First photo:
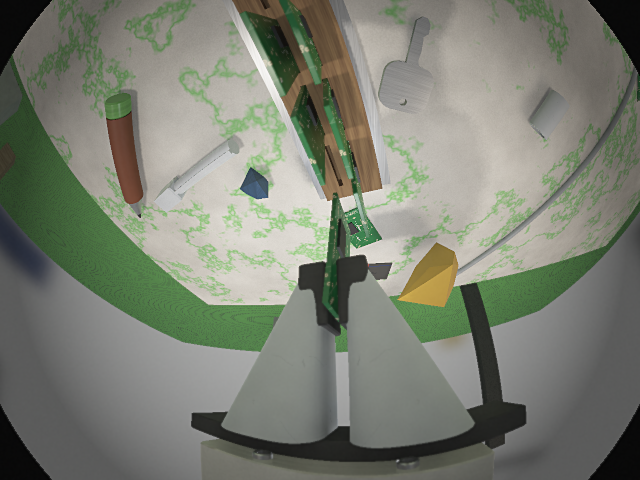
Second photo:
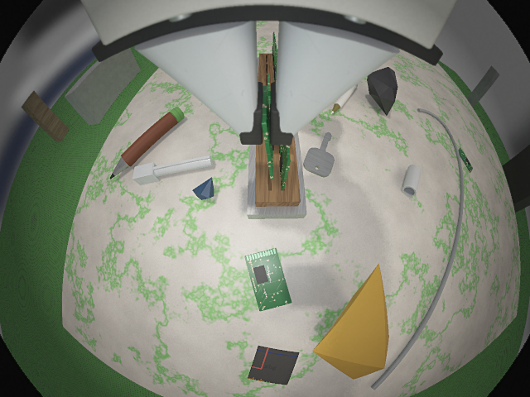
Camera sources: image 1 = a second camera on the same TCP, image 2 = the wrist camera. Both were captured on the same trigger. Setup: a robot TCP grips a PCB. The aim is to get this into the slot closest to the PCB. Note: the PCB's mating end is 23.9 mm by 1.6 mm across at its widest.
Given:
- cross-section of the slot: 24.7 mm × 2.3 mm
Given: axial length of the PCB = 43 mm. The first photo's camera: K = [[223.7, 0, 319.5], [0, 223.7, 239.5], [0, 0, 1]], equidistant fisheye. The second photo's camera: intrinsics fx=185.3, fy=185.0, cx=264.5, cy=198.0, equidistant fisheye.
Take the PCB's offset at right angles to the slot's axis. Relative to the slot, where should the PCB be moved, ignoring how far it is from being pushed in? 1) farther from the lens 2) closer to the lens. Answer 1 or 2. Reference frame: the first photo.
2
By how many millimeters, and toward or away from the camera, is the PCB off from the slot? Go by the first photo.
5 mm away from the camera.
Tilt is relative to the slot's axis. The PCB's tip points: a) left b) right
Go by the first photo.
b
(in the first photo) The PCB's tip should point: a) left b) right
a
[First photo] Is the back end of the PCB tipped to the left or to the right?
left
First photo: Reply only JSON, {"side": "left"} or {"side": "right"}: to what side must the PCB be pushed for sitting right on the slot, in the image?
{"side": "left"}
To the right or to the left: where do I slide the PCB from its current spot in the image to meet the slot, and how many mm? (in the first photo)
To the left, 2 mm
